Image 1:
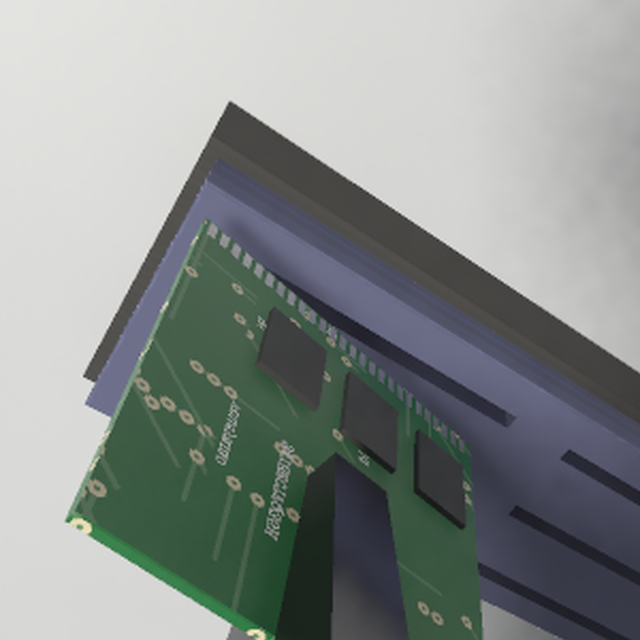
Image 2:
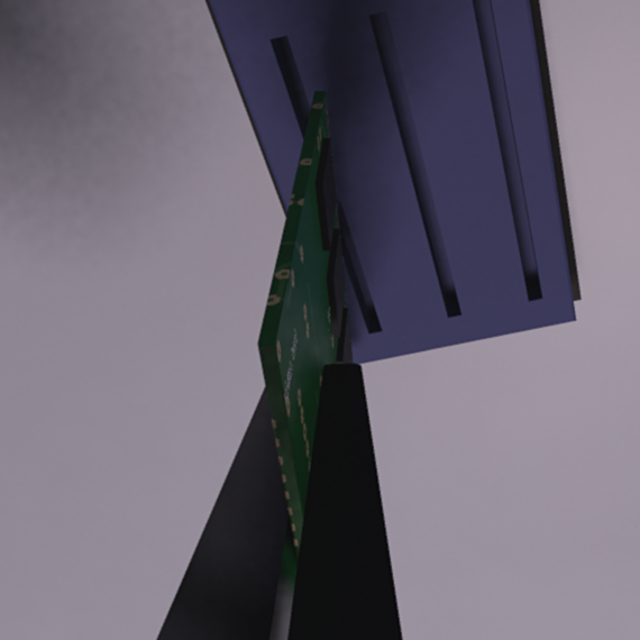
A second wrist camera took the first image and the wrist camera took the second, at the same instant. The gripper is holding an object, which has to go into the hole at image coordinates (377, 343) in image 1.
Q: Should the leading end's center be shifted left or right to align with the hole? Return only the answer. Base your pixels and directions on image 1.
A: right
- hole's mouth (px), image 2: (332, 202)

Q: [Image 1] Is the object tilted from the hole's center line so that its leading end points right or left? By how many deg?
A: 0 deg
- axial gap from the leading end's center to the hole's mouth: 6.9 mm
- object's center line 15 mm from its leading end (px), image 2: (331, 300)
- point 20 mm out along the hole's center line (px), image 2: (323, 262)
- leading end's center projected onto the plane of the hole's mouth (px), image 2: (339, 232)
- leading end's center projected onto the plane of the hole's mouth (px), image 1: (349, 323)
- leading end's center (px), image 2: (337, 252)
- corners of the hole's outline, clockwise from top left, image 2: (269, 39), (287, 35), (382, 331), (368, 334)
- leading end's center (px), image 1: (346, 344)

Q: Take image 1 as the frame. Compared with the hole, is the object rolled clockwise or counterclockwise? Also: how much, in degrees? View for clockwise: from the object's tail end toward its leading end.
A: 12 deg clockwise

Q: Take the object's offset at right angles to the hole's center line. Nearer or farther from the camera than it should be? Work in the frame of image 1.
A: nearer

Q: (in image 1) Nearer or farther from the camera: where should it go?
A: farther
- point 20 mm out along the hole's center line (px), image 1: (373, 411)
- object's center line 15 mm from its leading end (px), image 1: (340, 397)
